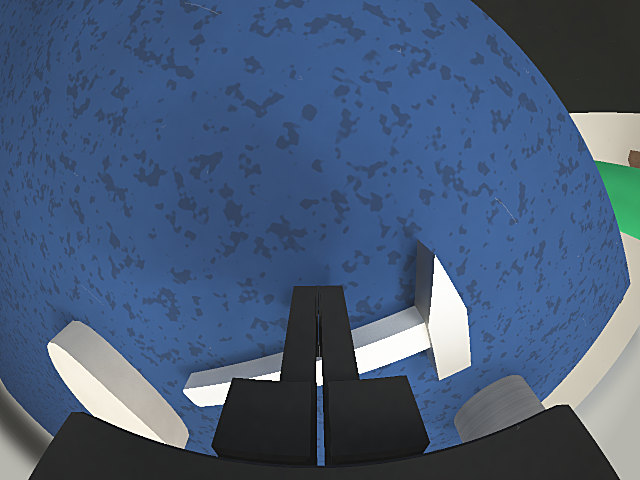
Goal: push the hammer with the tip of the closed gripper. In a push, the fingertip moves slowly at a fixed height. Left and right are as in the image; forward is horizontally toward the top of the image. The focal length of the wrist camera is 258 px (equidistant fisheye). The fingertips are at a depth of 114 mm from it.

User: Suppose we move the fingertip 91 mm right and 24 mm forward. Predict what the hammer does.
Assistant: It slides, and turns clockwise by about 55° (seen from above).

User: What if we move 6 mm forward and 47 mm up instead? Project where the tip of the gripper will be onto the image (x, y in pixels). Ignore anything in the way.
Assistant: [319, 374]
